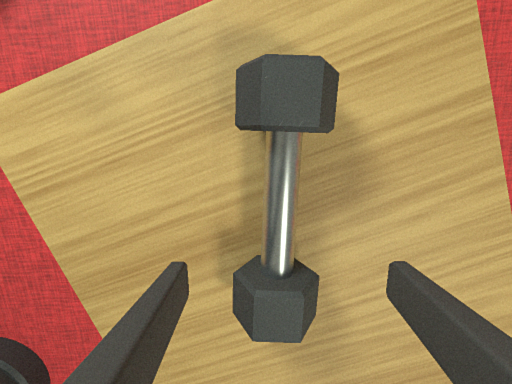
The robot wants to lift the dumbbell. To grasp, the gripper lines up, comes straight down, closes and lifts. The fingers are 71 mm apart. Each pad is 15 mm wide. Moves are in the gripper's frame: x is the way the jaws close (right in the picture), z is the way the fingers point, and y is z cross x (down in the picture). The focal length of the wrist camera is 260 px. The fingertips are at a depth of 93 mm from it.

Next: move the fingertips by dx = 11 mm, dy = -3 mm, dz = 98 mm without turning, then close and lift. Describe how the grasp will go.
It's held firmly, and lifts cleanly.

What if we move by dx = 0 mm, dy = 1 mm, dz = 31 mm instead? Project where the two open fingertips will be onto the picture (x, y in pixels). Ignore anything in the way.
(205, 244) and (355, 244)

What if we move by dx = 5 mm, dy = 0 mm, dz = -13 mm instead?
(194, 301) and (424, 301)

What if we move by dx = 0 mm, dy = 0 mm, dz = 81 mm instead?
(220, 211) and (328, 211)
